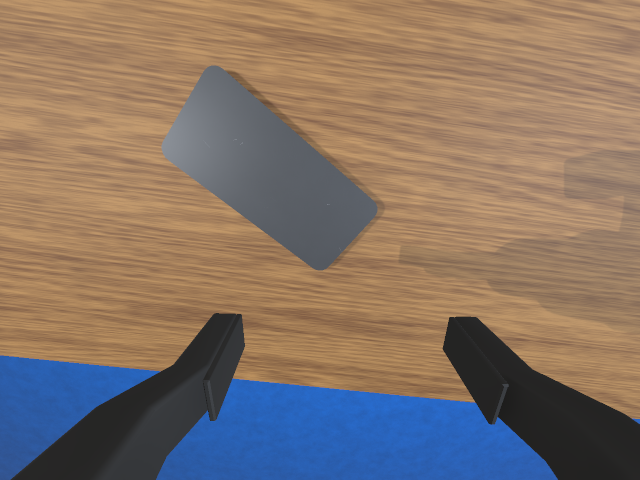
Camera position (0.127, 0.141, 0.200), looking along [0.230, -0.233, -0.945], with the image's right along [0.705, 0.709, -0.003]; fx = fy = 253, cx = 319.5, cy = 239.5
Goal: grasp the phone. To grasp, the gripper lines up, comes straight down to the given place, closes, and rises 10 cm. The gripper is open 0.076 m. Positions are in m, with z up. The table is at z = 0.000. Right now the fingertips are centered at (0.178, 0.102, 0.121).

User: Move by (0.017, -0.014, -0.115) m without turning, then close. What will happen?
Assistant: A finger catches its edge, and pushes it aside.

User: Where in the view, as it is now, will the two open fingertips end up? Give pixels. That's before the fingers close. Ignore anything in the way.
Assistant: (288, 260) and (379, 262)

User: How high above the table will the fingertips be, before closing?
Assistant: 0.006 m
